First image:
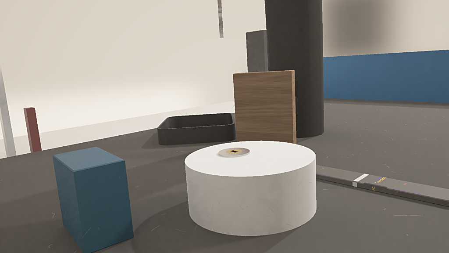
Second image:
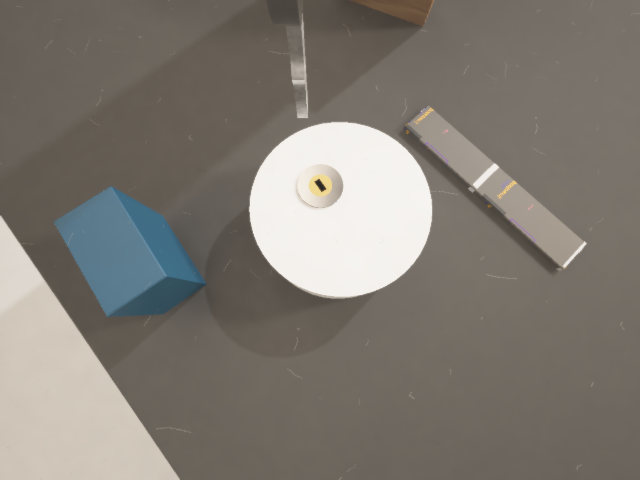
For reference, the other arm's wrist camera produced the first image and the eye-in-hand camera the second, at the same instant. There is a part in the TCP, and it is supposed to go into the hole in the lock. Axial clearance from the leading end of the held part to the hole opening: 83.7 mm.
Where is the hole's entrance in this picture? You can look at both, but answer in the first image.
(234, 151)

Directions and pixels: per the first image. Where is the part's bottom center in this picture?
(221, 37)

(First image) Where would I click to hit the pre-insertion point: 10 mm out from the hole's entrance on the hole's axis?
(233, 138)

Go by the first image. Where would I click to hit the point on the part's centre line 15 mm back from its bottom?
(220, 14)

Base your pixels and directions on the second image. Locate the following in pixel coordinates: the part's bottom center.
(302, 114)

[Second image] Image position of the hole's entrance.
(320, 185)

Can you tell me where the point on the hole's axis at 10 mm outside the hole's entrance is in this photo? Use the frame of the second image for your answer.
(320, 177)

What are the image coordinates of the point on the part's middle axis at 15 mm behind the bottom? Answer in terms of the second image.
(298, 70)

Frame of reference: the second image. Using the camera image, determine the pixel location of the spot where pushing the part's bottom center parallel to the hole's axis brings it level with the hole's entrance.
(311, 212)

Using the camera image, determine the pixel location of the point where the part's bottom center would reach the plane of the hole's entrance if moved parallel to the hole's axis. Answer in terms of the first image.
(228, 156)

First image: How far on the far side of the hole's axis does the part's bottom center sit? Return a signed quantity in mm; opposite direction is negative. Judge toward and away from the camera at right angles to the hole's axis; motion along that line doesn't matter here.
-15

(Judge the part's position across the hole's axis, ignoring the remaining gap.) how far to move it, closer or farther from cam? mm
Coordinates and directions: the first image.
farther, 15 mm

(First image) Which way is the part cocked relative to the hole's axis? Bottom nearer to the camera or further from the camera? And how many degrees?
0°

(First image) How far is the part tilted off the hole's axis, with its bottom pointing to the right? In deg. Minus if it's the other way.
0

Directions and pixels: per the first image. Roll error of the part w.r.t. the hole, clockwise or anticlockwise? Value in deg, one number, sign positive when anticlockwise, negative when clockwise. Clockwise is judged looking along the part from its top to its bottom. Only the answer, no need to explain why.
-34

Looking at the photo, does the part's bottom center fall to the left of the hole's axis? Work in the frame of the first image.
yes

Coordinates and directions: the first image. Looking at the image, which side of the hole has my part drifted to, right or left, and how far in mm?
Left, 4 mm
